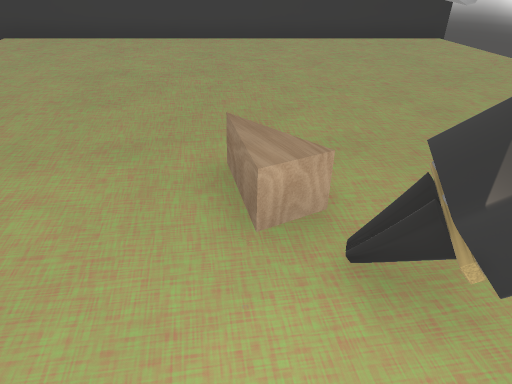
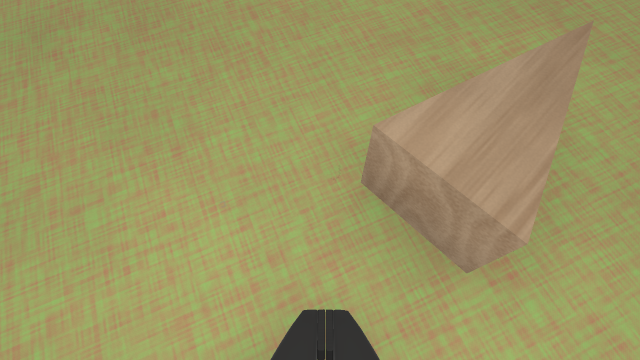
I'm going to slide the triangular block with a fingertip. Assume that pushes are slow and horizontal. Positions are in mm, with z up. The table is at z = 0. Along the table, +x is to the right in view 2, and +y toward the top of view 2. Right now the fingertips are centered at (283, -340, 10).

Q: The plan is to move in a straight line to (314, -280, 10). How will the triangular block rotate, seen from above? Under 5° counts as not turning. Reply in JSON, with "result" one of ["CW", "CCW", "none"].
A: {"result": "CW"}

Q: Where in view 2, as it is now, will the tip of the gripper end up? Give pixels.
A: (398, 159)

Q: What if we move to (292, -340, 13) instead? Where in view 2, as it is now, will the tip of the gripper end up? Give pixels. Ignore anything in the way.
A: (353, 313)

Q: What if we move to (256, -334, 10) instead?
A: (248, 294)

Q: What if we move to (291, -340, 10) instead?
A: (349, 314)

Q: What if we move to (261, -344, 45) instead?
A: (237, 321)

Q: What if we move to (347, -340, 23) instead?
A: (539, 310)
